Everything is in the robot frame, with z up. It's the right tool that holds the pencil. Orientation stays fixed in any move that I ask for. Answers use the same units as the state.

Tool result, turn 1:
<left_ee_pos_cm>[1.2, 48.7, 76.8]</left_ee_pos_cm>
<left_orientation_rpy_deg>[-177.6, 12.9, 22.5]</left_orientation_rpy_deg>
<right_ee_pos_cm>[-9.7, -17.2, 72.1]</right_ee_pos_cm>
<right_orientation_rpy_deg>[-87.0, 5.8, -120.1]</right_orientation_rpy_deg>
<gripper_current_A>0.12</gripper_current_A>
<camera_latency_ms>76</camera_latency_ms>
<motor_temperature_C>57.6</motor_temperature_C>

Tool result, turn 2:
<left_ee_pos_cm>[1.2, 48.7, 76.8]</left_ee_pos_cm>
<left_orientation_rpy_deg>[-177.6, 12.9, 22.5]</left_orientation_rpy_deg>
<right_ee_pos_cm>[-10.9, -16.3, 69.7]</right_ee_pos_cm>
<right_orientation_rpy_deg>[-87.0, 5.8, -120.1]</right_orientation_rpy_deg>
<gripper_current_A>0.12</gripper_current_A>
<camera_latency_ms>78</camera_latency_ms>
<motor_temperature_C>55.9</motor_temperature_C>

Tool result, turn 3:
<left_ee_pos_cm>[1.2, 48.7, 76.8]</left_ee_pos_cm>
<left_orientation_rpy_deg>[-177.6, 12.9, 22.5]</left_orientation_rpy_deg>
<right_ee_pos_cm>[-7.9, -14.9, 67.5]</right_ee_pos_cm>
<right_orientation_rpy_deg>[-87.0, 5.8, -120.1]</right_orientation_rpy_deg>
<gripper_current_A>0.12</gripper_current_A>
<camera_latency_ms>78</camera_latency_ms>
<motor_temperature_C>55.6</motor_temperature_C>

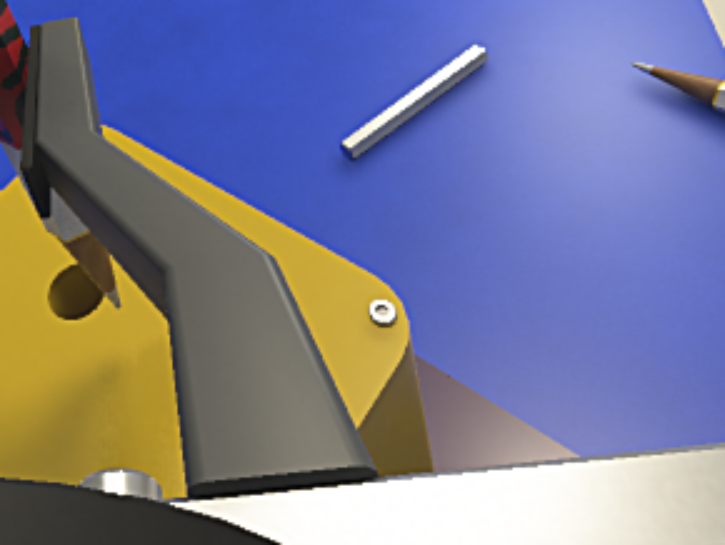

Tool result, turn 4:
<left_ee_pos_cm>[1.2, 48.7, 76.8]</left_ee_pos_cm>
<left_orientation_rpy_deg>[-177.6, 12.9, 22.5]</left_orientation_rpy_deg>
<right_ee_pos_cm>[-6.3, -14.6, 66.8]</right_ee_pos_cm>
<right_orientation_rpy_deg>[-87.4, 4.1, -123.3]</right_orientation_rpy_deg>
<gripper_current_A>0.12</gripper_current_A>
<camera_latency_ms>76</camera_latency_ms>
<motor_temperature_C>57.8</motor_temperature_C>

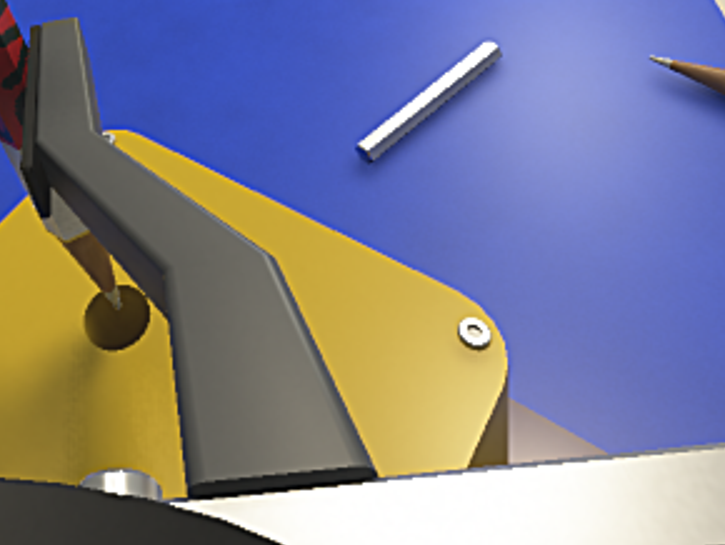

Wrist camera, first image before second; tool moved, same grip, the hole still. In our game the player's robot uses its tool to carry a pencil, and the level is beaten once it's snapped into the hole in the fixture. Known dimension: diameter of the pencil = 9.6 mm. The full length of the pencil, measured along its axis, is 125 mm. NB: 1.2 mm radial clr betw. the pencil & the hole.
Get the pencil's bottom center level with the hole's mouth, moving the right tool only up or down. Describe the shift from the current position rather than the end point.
[0.0, 0.0, -0.2]
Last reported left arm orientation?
[-177.6, 12.9, 22.5]
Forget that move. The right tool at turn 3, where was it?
[-7.9, -14.9, 67.5]
